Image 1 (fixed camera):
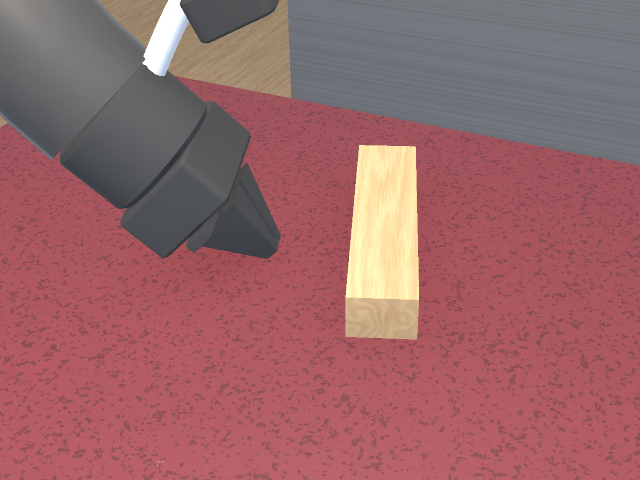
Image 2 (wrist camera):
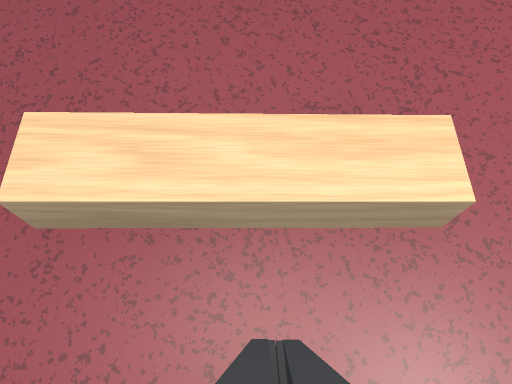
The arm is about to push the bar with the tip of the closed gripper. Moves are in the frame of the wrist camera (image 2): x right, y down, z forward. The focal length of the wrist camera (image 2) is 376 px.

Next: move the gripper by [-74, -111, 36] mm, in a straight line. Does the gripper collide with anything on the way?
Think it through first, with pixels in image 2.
Path of the gripper's tip: [274, 348] to [96, 53]
Height above the table: 6 mm to 19 mm
After 51 mm, a finger hits the bar at [176, 212].
Answer: Yes.
